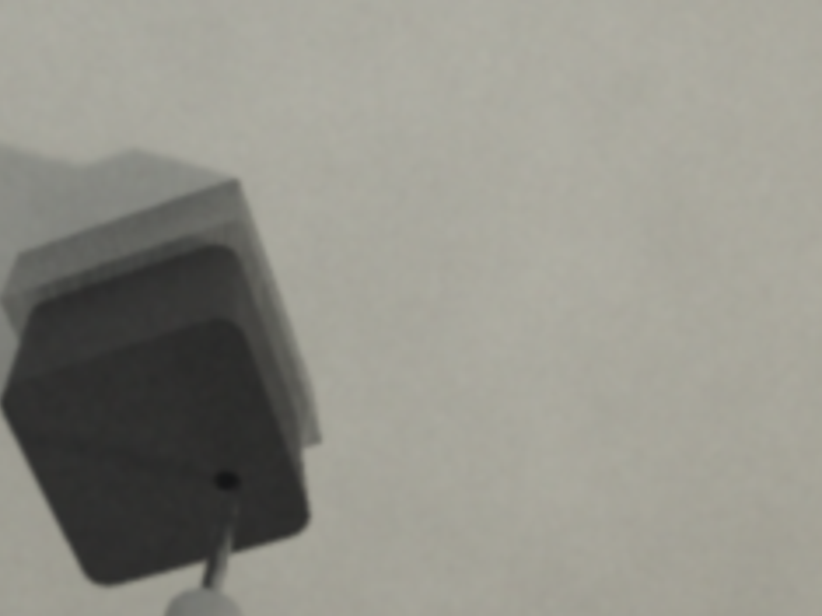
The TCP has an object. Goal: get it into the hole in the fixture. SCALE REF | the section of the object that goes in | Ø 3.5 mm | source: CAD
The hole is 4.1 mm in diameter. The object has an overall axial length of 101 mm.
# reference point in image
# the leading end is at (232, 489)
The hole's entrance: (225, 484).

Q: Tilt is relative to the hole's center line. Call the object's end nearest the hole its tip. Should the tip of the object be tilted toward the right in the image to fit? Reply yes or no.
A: no
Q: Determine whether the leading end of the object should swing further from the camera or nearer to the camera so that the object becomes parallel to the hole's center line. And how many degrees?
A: 4 degrees nearer
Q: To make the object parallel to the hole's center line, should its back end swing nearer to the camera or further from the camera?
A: Further
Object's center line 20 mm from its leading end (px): (219, 549)
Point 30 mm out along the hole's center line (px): (228, 586)
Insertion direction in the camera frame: [0.04, -0.46, 0.89]
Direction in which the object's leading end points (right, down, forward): [0.16, -0.40, 0.90]
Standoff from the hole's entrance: 0.20 cm
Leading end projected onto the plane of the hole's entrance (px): (231, 483)
